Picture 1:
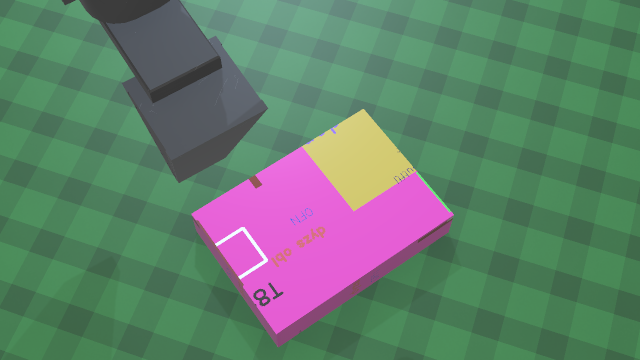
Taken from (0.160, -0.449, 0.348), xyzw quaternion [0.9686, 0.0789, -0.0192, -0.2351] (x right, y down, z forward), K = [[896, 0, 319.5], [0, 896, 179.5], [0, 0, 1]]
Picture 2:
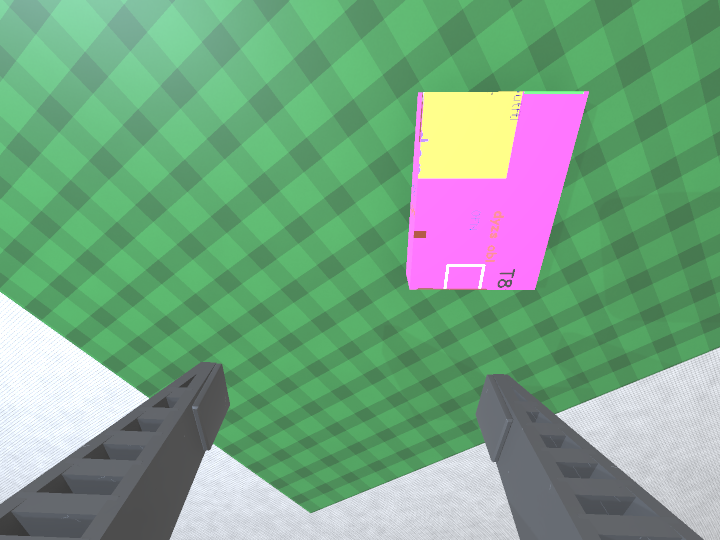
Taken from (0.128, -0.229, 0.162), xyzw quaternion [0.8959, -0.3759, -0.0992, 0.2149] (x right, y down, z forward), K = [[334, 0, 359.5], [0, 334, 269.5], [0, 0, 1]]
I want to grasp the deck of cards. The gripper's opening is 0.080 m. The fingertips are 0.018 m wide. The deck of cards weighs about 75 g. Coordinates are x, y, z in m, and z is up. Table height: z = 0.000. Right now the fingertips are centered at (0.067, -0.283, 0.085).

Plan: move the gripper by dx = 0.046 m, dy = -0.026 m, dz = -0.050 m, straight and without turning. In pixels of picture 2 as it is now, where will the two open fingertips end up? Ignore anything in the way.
(382, 271) and (570, 279)

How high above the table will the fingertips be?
0.036 m

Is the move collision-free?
Yes

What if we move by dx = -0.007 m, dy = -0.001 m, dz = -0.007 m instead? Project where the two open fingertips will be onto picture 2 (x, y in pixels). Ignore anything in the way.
(223, 380) and (457, 390)

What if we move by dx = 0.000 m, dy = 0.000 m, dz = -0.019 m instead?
(246, 344) and (464, 353)

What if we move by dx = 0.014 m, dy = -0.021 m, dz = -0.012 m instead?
(310, 369) and (537, 378)

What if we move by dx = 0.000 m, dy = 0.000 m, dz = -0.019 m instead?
(245, 345) and (464, 354)
